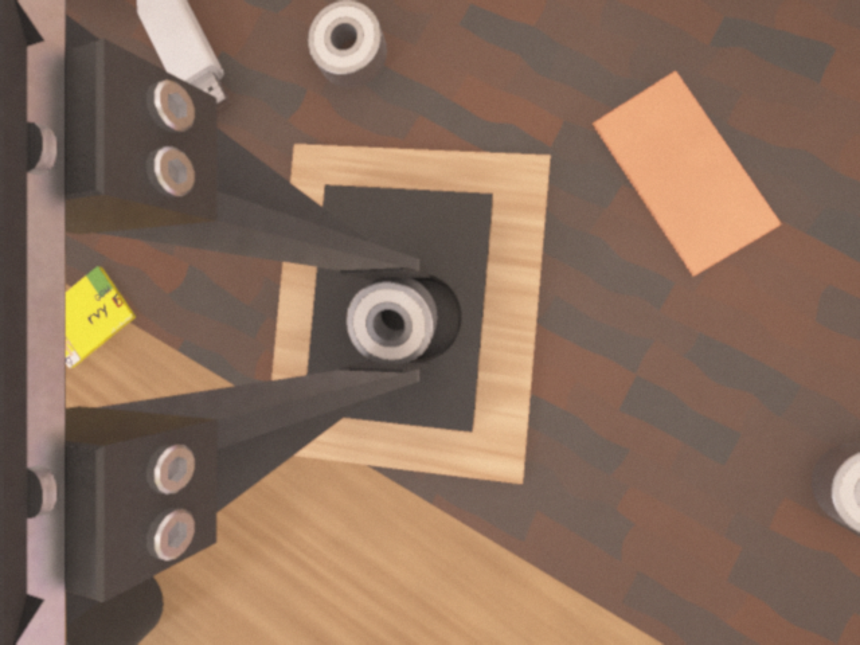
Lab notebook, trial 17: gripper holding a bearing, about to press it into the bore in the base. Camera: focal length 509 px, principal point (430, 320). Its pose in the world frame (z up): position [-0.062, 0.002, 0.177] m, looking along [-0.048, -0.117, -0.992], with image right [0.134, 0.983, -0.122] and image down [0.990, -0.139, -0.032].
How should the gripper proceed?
Tilt the bearing's tail end 17.9 degrees toward the top of the picture, pivoting on its leading end. Shift the bearing 5.9 mm right. Then guide it straight in.
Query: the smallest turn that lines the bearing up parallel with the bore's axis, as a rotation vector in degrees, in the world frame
[-4, -18, 0]
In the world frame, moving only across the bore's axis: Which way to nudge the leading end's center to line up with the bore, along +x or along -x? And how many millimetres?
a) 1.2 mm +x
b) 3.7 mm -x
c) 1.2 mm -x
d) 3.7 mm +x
a
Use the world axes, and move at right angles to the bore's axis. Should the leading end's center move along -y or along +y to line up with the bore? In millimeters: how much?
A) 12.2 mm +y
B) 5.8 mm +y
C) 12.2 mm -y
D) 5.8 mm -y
B
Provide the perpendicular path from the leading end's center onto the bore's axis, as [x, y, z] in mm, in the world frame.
[1.2, 5.8, 0.0]
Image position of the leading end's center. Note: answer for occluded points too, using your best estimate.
(396, 315)
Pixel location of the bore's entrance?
(416, 317)
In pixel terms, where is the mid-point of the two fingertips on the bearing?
(399, 320)
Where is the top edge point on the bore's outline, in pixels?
(416, 276)
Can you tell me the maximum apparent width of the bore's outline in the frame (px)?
83 px
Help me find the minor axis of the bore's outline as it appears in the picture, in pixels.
81 px
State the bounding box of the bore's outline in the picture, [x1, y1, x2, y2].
[376, 276, 458, 358]
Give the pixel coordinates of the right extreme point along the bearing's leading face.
(437, 315)
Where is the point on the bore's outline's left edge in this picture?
(376, 317)
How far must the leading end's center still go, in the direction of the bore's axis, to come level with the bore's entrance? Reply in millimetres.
Hard to tell when looking along the axis: probably 0 to 8 mm. A look from the side would help.
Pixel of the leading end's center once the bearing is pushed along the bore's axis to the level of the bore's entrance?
(398, 316)
